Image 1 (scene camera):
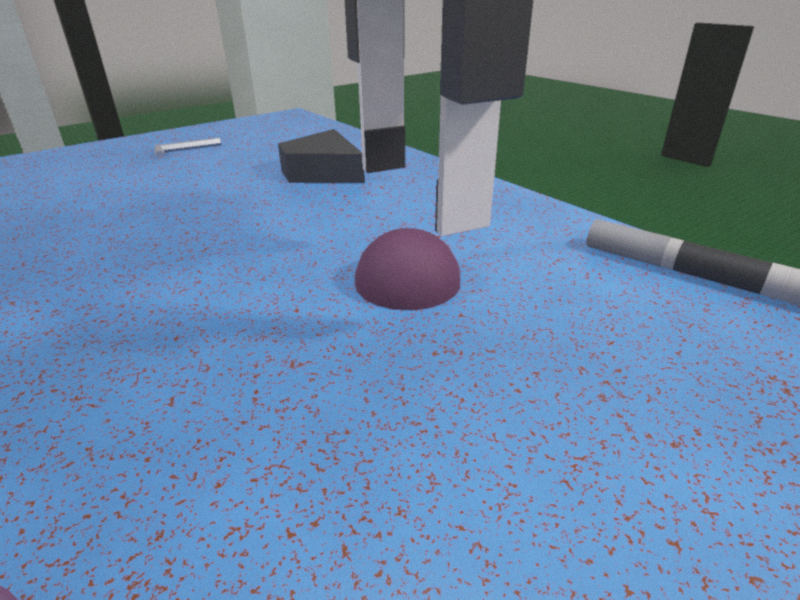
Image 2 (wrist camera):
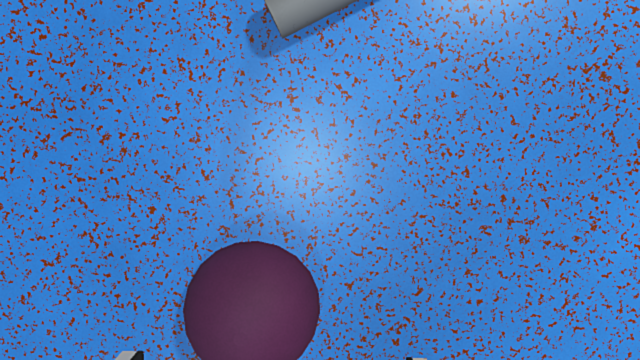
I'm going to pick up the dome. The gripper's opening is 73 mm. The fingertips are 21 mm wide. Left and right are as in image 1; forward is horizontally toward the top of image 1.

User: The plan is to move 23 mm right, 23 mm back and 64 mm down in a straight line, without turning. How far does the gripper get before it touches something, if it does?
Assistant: About 29 mm
